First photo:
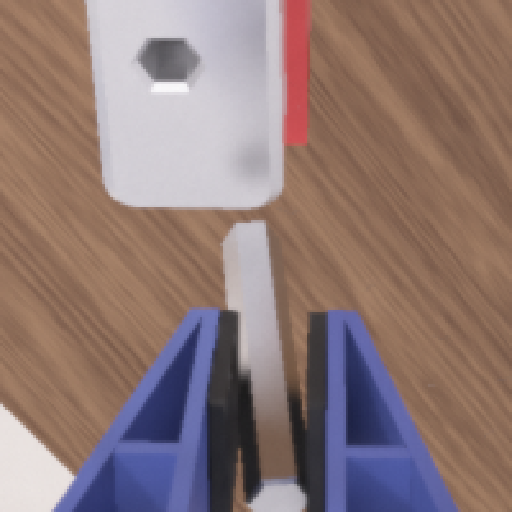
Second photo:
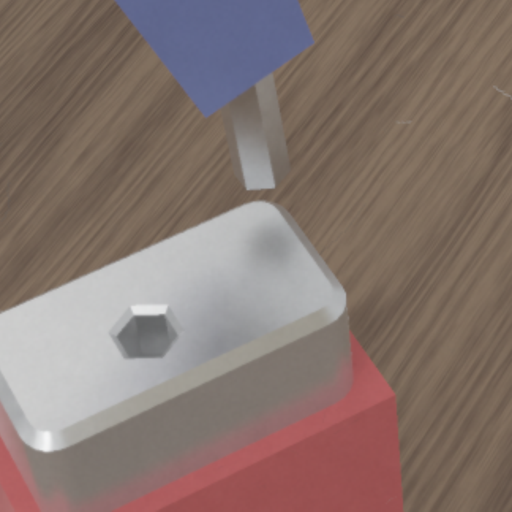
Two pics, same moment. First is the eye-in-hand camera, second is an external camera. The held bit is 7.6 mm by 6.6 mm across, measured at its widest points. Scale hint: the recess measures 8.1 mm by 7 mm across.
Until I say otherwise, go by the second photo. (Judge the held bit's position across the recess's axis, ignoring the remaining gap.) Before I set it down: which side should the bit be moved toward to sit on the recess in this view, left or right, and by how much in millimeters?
Left, 18.4 millimeters
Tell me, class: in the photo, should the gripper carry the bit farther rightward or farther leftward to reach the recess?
It should carry it farther leftward.
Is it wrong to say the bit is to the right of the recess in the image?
No
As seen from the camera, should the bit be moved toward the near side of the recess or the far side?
near
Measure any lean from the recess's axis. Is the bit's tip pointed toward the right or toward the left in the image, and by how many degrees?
Toward the right, 3°
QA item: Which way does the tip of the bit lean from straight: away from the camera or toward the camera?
The tip leans 7° toward the camera.
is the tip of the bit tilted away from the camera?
no
